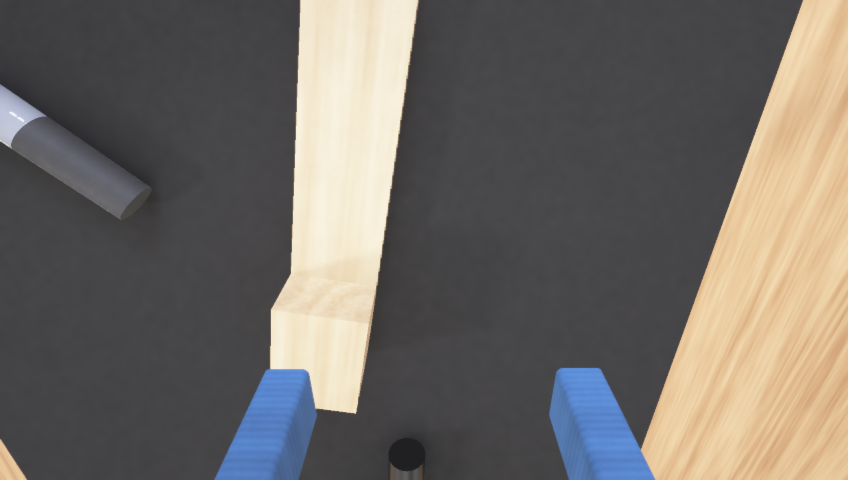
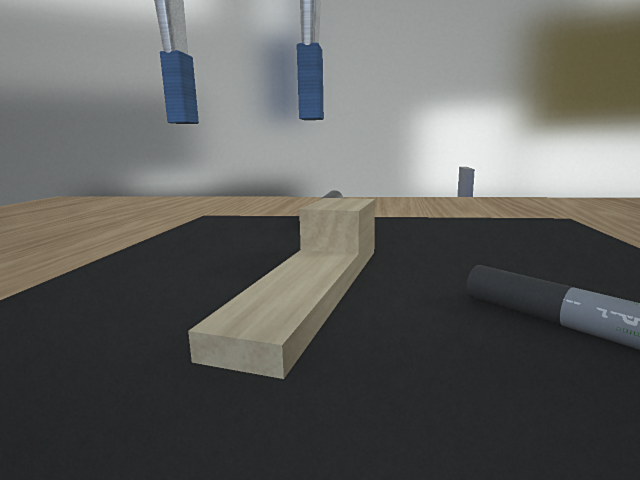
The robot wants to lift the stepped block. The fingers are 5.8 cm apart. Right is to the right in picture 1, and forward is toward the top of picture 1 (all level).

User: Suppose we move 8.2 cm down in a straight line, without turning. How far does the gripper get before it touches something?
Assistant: About 7.4 cm
